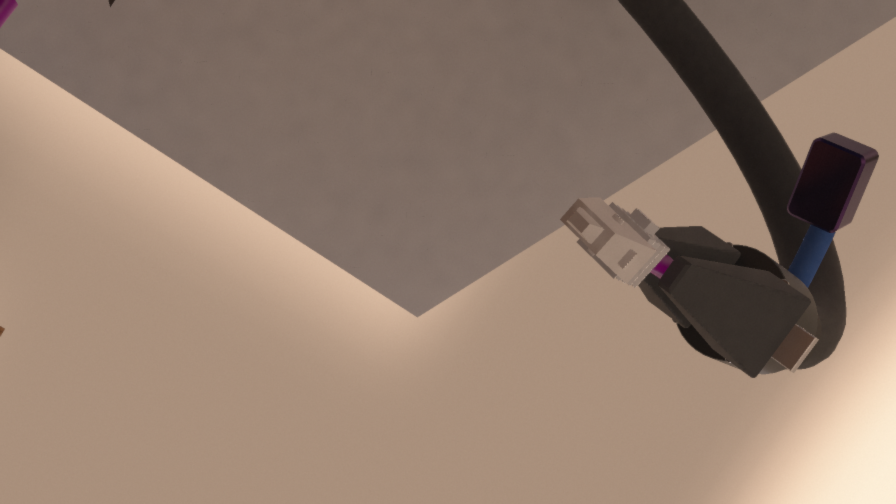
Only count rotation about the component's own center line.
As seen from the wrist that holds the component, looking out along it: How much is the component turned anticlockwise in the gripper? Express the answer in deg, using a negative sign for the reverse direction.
+8
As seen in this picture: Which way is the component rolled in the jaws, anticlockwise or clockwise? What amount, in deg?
Clockwise, 8°
